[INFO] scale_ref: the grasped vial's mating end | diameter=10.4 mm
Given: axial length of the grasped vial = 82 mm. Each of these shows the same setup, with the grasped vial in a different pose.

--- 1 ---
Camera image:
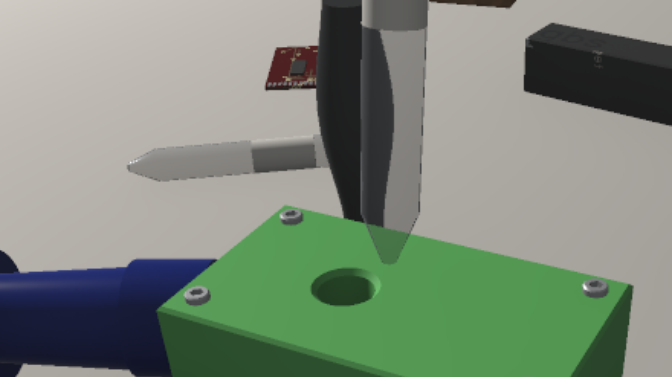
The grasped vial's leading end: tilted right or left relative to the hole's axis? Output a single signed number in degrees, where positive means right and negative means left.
-5
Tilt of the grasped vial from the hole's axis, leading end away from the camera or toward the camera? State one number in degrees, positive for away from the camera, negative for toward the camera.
-9
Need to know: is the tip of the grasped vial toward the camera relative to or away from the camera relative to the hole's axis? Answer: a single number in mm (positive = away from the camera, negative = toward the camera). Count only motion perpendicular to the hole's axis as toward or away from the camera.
-2

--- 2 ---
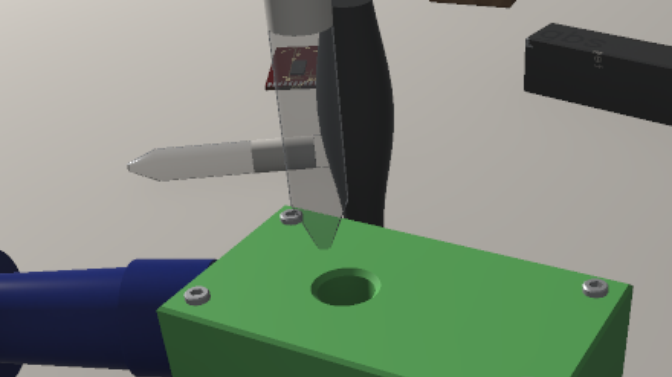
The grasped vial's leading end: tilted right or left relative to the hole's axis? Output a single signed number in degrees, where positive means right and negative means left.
0
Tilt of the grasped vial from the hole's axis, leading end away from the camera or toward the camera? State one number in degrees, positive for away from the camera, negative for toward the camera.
0
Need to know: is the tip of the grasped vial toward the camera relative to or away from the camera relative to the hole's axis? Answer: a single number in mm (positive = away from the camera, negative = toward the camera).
4

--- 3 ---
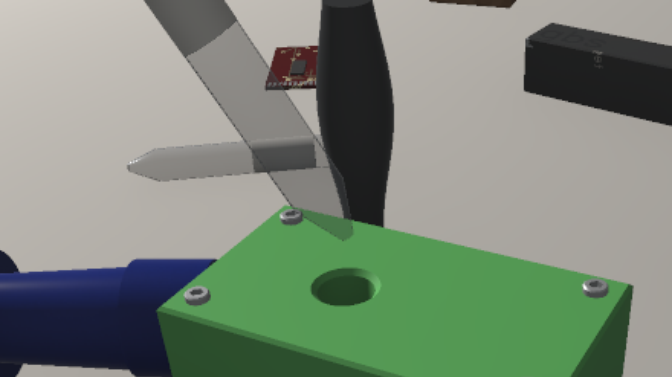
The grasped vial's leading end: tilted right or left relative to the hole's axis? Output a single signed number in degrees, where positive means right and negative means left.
28
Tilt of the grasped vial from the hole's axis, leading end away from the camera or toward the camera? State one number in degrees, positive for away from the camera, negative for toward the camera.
-8
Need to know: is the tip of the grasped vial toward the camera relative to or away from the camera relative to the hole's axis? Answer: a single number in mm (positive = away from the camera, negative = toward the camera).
1

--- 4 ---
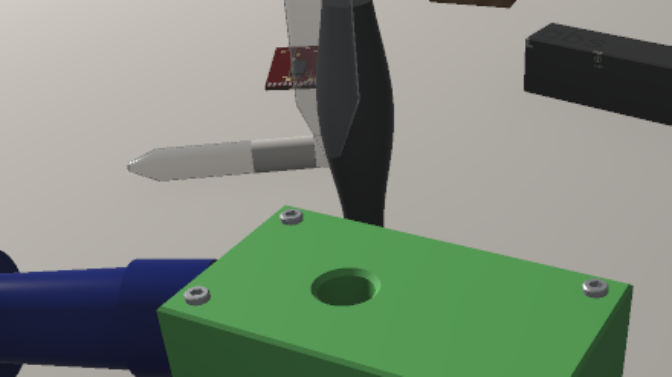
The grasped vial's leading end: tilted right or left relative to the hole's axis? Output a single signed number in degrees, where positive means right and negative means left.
0
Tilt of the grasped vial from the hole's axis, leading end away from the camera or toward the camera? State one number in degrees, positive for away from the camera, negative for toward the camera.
0
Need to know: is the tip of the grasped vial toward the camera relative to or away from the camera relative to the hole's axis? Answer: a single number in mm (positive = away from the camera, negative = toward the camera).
0

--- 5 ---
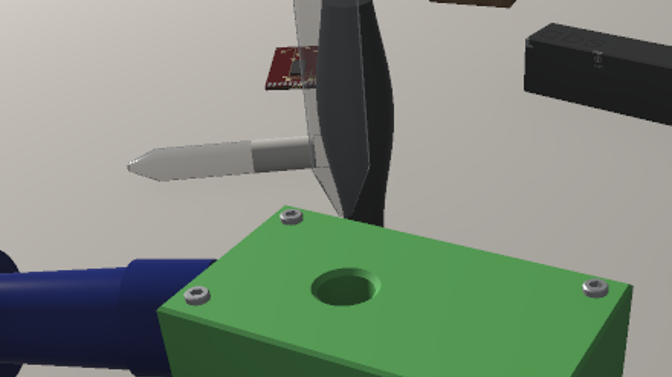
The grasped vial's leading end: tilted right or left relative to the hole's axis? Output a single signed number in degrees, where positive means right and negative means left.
0
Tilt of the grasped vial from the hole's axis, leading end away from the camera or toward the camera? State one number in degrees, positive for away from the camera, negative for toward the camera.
0
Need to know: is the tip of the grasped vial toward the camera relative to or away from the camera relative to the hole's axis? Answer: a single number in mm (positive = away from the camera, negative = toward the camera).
7

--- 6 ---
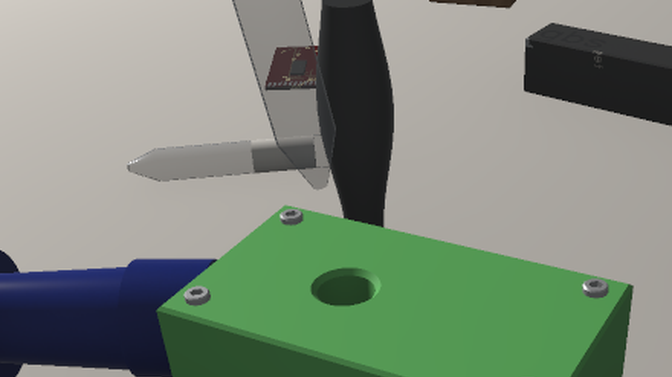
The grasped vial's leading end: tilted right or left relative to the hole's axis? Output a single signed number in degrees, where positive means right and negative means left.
9
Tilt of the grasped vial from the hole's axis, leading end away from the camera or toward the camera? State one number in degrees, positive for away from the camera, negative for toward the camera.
-3
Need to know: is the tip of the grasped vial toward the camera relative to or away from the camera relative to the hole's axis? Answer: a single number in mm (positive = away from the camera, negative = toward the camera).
2

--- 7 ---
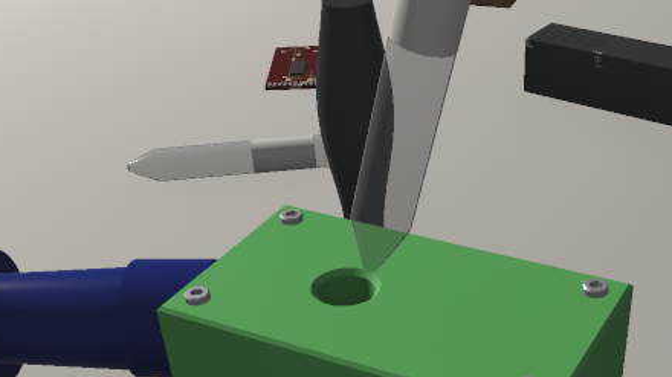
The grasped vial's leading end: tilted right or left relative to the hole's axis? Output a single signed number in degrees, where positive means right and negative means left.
-15
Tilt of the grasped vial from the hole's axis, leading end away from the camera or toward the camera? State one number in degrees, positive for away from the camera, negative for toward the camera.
3
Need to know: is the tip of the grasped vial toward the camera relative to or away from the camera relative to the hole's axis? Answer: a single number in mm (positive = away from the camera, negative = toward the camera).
-9

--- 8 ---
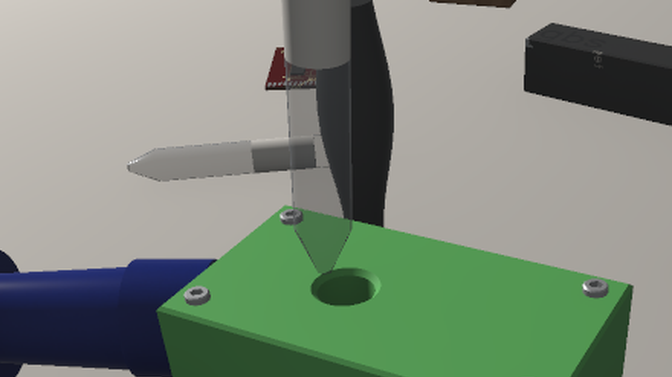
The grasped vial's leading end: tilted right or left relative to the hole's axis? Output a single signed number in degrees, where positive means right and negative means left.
-4
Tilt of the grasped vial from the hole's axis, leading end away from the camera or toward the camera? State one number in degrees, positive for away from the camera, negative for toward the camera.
2
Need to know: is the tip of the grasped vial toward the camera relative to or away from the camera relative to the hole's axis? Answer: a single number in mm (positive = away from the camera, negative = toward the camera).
2
